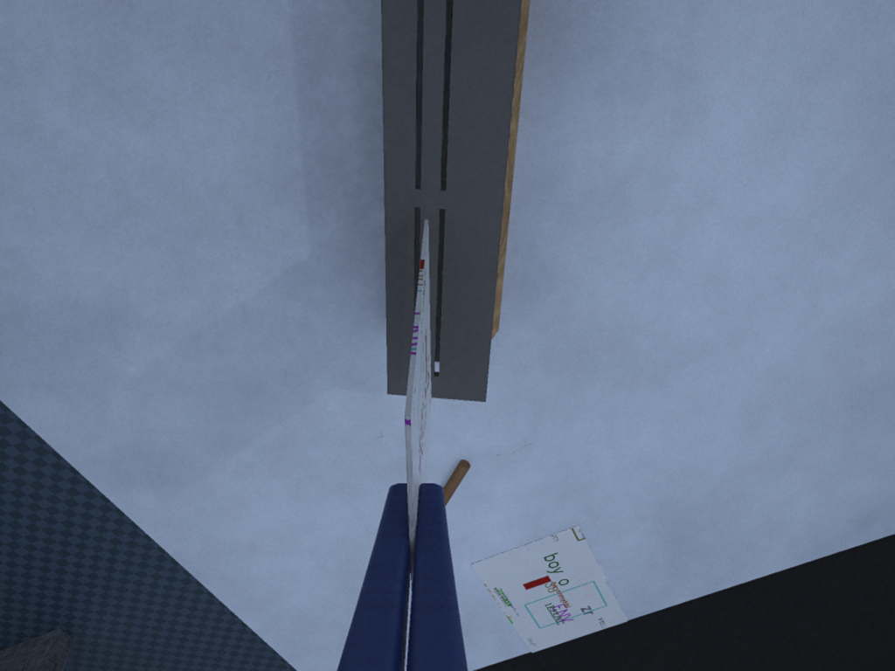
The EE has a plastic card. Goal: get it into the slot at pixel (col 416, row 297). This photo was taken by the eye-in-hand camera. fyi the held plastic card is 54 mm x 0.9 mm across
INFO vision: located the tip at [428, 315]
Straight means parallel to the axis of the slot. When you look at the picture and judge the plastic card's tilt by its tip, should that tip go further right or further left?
The tip should go further right.

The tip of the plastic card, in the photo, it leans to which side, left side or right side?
left

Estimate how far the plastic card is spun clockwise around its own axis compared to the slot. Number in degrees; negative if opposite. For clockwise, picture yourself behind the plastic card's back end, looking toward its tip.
-3

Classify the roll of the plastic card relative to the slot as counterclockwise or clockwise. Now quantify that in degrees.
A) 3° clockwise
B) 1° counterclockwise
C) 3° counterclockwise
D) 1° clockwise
C

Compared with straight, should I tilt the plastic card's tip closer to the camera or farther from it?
Closer to the camera.

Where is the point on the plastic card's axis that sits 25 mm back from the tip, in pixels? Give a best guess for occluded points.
[425, 362]

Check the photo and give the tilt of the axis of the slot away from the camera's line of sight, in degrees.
32

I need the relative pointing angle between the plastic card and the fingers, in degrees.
0

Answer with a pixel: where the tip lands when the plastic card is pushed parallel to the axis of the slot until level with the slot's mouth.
[431, 298]

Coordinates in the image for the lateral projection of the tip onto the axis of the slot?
[412, 313]

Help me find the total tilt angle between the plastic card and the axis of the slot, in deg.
7
